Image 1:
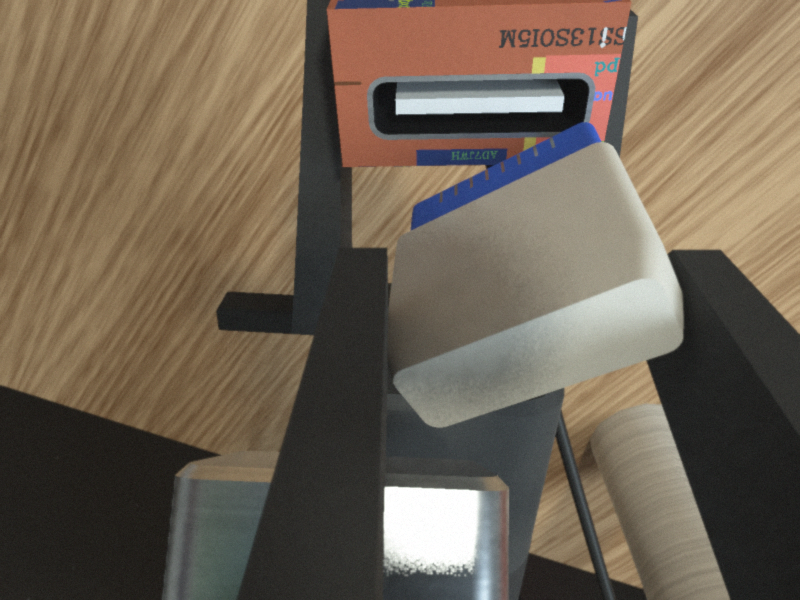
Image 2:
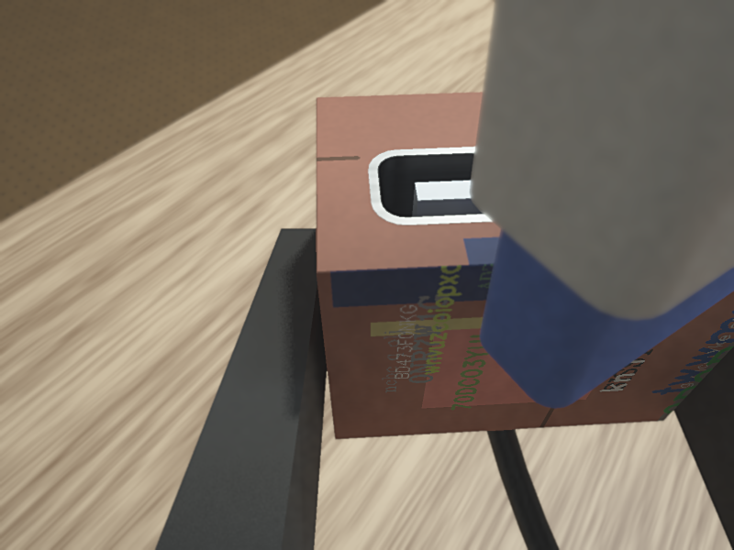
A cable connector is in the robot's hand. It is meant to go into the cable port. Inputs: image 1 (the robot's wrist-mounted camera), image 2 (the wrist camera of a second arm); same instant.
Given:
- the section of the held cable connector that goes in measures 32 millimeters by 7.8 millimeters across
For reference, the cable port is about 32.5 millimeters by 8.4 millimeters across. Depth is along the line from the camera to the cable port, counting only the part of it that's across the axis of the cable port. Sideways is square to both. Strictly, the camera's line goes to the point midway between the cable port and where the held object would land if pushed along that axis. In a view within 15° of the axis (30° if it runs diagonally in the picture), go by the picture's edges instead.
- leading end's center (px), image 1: (504, 184)
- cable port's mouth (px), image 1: (479, 107)
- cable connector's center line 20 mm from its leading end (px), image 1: (514, 251)
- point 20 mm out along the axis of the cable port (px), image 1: (490, 170)
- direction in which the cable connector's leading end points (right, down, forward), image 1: [0.07, -0.62, 0.78]
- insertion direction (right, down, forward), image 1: [0.03, -0.64, 0.77]
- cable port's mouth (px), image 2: (556, 179)
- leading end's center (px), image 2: (666, 272)
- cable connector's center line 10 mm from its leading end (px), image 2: (726, 166)
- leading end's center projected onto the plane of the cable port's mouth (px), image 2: (659, 283)
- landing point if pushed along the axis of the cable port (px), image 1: (503, 179)
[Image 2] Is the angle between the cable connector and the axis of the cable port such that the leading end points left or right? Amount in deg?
right, 2.7°
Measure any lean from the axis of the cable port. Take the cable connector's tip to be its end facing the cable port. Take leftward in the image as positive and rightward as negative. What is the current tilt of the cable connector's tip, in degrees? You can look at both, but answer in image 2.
-2.7°
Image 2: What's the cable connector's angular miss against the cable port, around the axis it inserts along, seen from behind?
29.3 degrees counterclockwise
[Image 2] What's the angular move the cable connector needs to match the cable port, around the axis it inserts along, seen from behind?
29.3 degrees clockwise
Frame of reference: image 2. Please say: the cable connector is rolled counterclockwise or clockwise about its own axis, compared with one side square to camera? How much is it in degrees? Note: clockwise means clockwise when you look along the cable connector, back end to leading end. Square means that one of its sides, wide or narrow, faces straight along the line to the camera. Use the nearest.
clockwise, 19.6°
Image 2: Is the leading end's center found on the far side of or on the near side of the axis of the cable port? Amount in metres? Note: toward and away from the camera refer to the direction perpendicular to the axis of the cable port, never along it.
near side, 0.008 m
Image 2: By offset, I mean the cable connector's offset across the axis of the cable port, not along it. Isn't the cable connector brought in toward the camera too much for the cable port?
Yes
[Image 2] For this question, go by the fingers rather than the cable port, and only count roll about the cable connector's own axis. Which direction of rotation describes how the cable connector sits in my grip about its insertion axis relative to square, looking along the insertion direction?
Counterclockwise
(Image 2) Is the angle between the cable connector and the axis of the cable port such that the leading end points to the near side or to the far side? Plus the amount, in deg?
near side, 0.4°
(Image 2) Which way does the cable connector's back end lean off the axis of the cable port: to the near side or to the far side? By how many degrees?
far side, 0.4°
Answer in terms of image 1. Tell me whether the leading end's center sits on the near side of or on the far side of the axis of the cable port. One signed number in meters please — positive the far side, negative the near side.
+0.013
